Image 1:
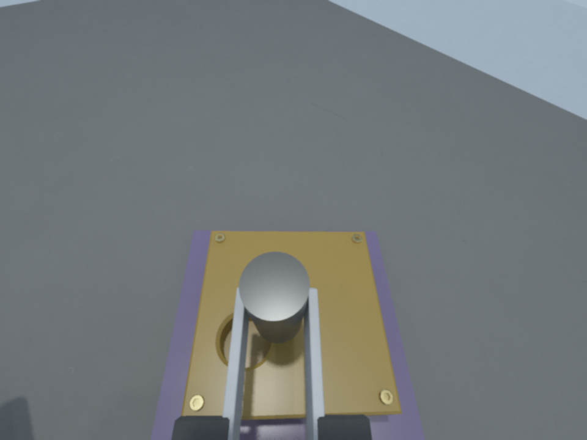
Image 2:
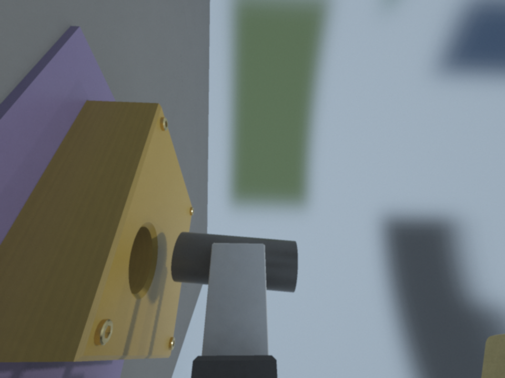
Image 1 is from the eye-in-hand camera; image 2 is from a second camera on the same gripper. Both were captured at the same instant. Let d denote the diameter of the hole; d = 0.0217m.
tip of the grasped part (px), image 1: (278, 318)
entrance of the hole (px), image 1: (245, 338)
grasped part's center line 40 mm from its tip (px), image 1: (275, 289)
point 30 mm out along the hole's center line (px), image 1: (238, 316)
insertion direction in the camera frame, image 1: [-0.06, 0.58, 0.81]
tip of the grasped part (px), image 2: (180, 256)
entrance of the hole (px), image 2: (145, 259)
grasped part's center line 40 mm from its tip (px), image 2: (281, 264)
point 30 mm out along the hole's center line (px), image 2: (234, 260)
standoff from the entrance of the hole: 8 mm
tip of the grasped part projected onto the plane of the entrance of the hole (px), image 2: (159, 255)
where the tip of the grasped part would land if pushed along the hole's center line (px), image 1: (278, 323)
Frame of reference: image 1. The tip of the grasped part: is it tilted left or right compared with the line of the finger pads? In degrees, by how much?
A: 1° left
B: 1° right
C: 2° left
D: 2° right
D
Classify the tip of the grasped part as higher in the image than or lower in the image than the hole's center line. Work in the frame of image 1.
higher
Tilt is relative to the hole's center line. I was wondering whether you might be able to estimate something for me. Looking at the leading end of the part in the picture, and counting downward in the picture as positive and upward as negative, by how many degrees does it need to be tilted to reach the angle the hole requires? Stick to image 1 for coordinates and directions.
+5°
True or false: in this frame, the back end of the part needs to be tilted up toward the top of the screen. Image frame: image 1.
True
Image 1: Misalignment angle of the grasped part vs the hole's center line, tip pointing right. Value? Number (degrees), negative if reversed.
2
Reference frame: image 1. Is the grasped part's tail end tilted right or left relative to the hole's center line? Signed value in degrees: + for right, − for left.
-2
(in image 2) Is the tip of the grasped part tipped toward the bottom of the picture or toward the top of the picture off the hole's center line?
up
